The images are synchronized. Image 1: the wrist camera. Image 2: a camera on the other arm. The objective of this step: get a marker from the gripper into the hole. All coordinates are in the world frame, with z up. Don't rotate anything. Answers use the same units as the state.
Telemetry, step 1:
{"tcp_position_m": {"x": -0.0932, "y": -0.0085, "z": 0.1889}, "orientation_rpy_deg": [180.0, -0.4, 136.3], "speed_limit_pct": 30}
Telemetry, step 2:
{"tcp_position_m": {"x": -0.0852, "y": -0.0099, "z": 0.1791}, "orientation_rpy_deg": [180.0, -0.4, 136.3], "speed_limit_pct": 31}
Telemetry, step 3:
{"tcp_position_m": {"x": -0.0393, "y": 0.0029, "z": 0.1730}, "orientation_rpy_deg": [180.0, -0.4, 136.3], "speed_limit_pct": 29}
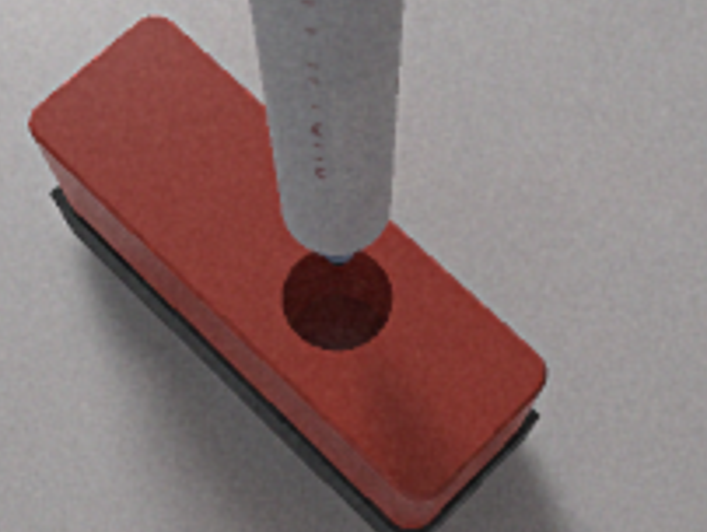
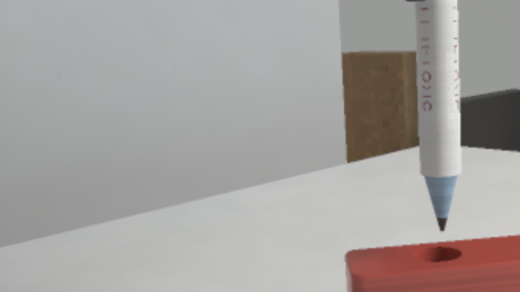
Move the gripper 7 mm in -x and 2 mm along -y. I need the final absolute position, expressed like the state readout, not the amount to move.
{"x": -0.0463, "y": 0.0009, "z": 0.1730}
